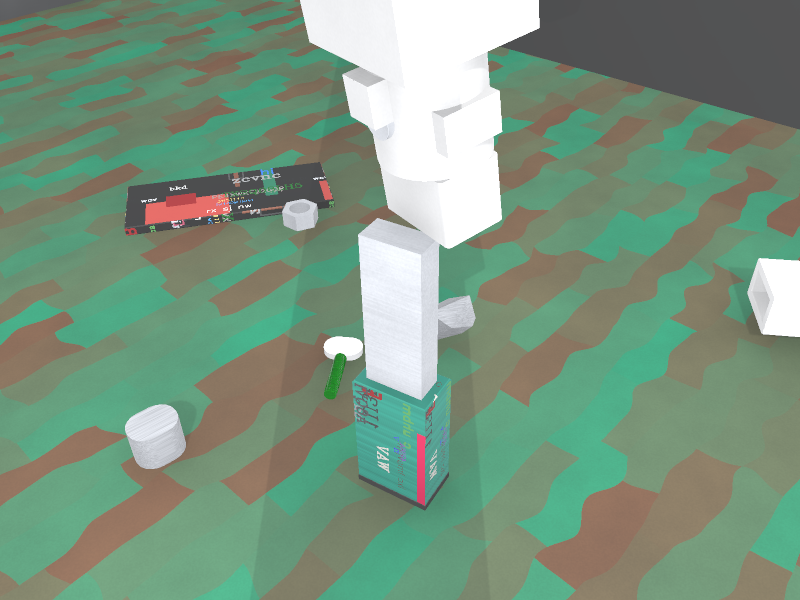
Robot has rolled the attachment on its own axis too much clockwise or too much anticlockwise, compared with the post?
clockwise
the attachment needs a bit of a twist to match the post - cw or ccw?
ccw
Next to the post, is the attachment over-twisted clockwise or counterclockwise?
clockwise
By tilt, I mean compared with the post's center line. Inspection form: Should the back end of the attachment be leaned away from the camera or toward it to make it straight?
The back end should be leaned 3° away from the camera.
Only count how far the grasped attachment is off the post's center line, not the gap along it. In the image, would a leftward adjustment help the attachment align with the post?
Yes
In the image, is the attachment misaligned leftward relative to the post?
No
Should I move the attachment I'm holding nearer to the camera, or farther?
I should move it nearer.
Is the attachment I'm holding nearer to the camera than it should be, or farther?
It's farther than it should be.
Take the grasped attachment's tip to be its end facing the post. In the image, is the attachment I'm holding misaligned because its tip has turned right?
Yes
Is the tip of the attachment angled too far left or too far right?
Too far right
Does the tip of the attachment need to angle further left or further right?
Further left
